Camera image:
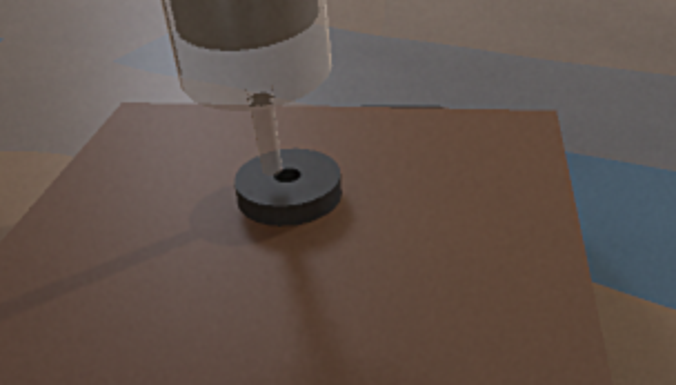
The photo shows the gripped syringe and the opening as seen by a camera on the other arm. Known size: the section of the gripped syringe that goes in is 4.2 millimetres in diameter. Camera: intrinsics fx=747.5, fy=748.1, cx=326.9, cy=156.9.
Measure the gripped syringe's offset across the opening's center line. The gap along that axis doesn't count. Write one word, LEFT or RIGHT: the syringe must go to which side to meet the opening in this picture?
RIGHT
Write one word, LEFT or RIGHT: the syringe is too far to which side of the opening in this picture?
LEFT
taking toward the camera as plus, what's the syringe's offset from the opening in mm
+2 mm
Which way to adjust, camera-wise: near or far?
Far.
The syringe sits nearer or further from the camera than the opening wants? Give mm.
Nearer, 2 mm.
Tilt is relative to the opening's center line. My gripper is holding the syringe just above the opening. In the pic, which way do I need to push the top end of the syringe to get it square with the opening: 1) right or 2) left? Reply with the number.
1
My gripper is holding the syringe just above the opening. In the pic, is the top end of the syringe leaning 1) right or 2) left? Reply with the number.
2
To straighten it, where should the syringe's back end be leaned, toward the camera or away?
It should be leaned away from the camera.
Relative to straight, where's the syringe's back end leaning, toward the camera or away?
It's leaning toward the camera.
